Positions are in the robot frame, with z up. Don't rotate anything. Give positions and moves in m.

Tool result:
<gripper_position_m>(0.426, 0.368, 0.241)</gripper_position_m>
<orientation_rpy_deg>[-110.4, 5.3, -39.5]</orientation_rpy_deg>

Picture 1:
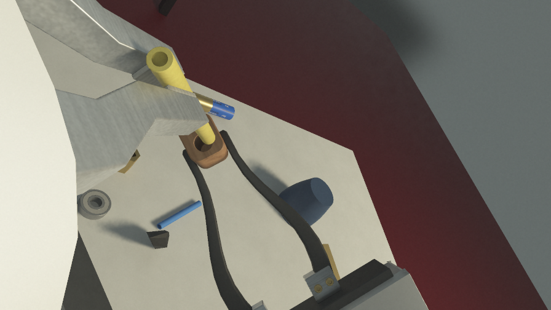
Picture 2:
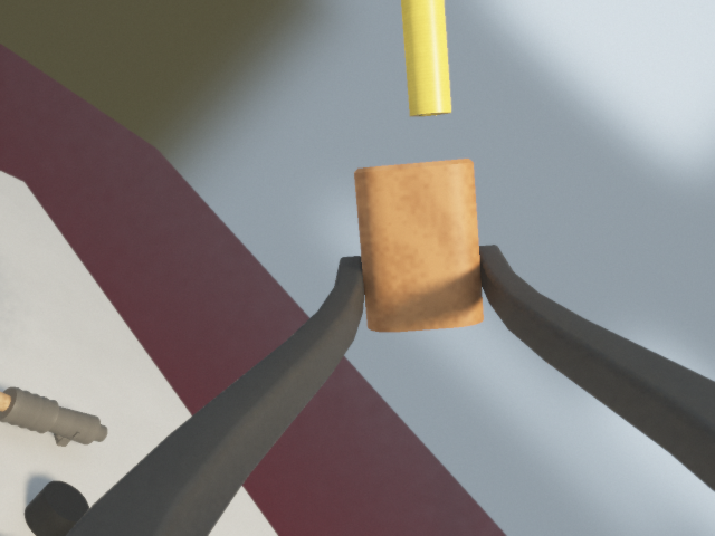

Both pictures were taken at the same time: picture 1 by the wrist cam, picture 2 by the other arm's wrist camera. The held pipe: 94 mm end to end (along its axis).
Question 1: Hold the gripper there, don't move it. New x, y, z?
(0.426, 0.368, 0.241)

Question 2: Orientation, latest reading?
[-110.4, 5.3, -39.5]
